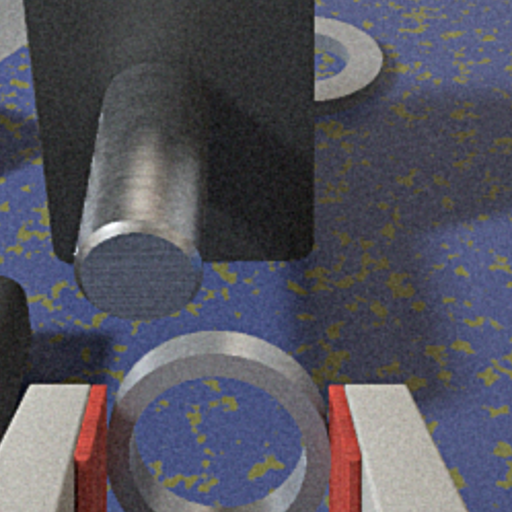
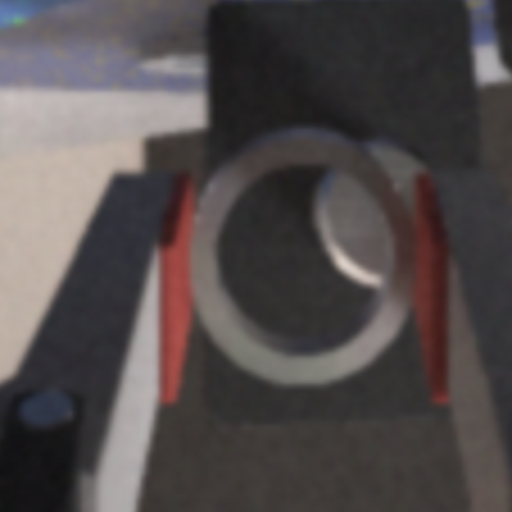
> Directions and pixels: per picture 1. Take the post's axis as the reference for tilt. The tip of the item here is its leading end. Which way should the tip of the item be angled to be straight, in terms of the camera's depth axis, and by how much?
Toward the camera, 15°
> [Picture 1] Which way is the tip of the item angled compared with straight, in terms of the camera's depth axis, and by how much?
Away from the camera, 15°
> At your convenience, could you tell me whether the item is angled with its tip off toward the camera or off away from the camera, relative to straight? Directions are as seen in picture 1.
Away
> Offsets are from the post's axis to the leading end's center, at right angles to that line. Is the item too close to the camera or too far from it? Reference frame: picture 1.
Too close
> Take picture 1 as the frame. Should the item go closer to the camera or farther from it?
Farther
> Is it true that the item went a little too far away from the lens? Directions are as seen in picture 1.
No
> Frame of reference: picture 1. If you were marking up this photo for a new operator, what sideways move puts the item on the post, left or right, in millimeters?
Left, 14 mm
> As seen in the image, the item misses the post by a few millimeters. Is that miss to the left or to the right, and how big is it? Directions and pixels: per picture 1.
To the right, 14 mm
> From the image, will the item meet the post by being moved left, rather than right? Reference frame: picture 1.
Yes
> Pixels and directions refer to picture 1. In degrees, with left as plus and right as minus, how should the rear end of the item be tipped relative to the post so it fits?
-3°
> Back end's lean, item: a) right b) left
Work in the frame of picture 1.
b
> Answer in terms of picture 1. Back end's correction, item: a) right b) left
a
